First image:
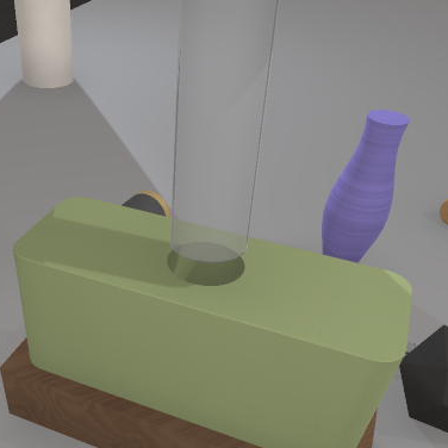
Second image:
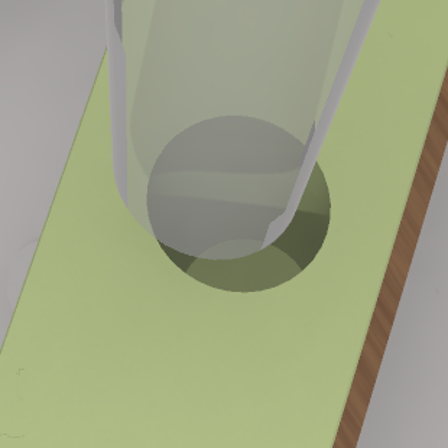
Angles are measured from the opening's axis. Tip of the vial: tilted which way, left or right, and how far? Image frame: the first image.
2.9° to the right

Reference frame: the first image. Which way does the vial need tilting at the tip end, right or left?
Left

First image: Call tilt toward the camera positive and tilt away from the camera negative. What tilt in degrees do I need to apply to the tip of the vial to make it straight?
-8.2°

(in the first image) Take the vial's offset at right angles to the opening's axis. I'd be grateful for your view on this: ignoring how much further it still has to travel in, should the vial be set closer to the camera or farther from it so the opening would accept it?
farther
